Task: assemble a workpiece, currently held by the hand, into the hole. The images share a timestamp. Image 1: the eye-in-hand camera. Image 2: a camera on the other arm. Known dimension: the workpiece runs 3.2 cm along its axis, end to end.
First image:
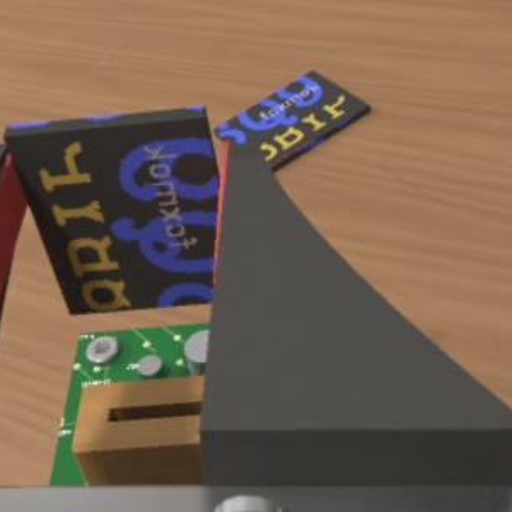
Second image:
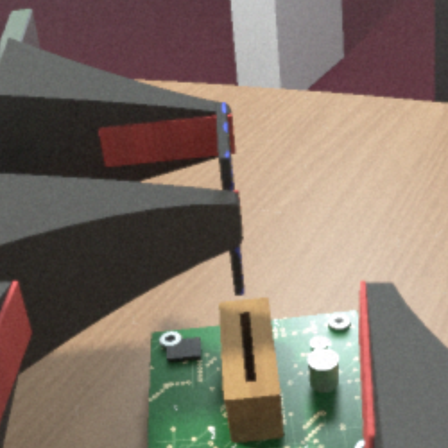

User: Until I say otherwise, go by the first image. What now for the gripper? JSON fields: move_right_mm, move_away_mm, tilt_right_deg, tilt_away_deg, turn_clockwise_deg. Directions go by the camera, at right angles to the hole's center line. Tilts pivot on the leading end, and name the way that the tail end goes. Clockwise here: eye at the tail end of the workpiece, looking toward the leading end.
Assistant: {"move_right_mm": -0.1, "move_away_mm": 0.1, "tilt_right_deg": 0, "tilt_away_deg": 0, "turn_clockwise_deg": 0}
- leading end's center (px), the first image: (157, 303)
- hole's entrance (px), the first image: (186, 409)
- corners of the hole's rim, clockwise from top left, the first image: (109, 408), (266, 396), (266, 409), (107, 422)
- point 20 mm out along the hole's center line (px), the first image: (161, 322)
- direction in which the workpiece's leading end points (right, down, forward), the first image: [0.12, 0.78, 0.61]
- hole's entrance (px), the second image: (247, 345)
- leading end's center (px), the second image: (237, 261)
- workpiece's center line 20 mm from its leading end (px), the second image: (228, 181)
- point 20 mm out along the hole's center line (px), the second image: (239, 276)
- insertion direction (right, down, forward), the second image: [0.03, 0.80, 0.60]
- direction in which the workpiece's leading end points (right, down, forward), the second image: [0.03, 0.80, 0.60]
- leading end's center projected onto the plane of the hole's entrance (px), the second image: (247, 345)
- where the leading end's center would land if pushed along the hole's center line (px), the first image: (187, 409)
